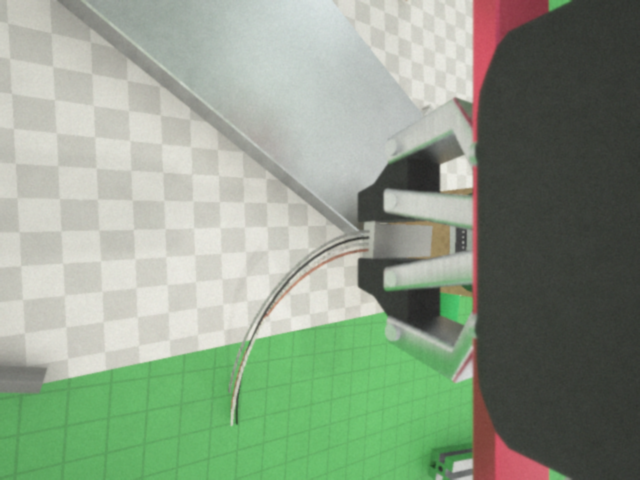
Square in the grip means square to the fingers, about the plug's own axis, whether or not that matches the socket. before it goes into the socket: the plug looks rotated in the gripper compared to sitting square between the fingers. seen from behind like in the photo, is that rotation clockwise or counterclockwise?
clockwise
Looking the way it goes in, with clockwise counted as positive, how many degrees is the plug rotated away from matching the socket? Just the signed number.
+4
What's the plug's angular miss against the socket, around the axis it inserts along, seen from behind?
4 degrees clockwise
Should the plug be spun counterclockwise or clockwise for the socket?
Counterclockwise
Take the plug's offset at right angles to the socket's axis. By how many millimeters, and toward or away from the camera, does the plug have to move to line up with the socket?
3.9 mm toward the camera.
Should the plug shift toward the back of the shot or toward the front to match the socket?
Toward the front
